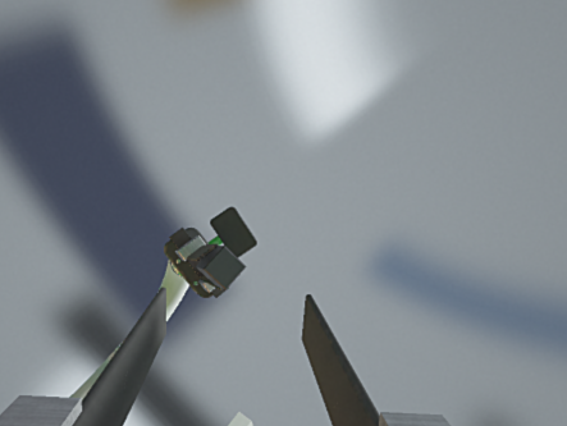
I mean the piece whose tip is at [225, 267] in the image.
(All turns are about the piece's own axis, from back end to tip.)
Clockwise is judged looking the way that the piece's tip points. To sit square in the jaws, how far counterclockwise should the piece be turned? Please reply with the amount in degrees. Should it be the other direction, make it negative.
+10
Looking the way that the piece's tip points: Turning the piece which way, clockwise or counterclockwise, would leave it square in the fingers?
Counterclockwise
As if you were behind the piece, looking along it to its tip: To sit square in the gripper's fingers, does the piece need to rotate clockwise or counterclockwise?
Counterclockwise
